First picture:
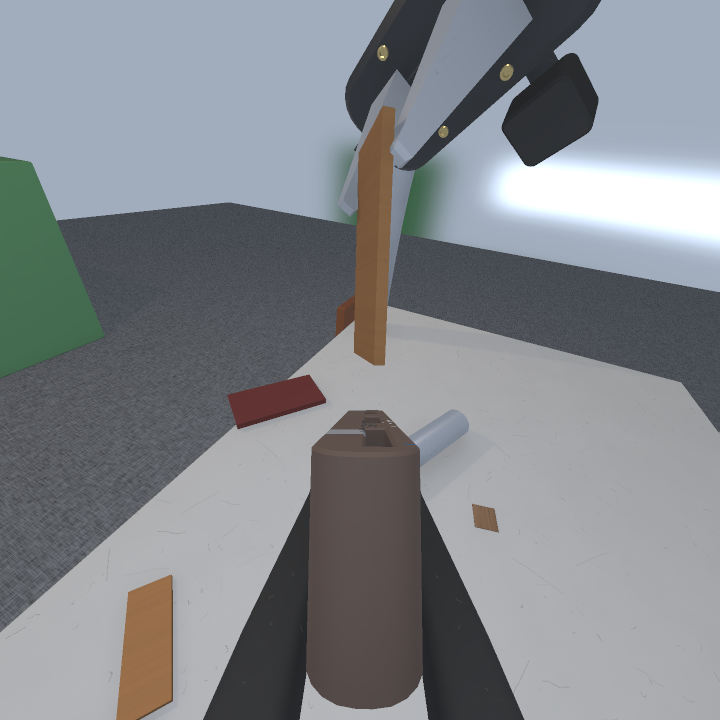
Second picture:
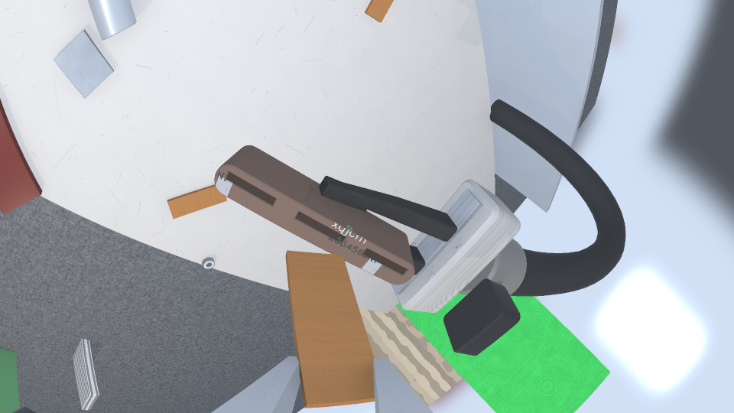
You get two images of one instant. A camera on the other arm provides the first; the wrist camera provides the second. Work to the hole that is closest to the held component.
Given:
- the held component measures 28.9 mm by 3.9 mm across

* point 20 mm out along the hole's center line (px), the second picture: [316, 249]
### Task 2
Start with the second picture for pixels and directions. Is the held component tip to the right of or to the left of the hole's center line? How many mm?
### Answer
left, 0.1 mm
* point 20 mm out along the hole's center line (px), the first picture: [372, 364]
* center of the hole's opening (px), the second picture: [320, 228]
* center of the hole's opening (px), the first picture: [372, 419]
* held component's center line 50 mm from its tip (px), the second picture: [332, 342]
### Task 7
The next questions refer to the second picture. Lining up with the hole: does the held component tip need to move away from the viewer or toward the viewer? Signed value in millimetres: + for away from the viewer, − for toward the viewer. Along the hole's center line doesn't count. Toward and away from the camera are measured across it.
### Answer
-2.1
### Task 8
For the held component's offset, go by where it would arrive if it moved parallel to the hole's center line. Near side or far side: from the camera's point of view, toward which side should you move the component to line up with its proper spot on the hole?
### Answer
Near side
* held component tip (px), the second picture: [314, 255]
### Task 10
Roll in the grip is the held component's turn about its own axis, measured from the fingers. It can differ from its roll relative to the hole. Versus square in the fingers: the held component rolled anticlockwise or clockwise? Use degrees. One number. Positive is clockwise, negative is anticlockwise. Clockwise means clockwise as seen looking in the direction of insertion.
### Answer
18
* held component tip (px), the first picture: [367, 358]
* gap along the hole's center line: 22.4 mm
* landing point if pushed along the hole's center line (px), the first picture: [367, 419]
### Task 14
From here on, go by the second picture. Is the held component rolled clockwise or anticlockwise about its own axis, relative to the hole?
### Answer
anticlockwise
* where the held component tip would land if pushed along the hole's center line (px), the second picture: [319, 231]
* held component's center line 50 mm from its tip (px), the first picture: [371, 216]
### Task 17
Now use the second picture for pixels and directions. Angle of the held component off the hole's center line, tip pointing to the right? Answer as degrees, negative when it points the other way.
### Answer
-15
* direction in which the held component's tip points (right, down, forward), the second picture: [-0.24, -0.56, 0.79]
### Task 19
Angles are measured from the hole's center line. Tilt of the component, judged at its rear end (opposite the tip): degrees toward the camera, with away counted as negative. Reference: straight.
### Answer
-4°
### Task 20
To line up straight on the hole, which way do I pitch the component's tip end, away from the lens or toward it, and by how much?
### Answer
Away from the lens, 4°
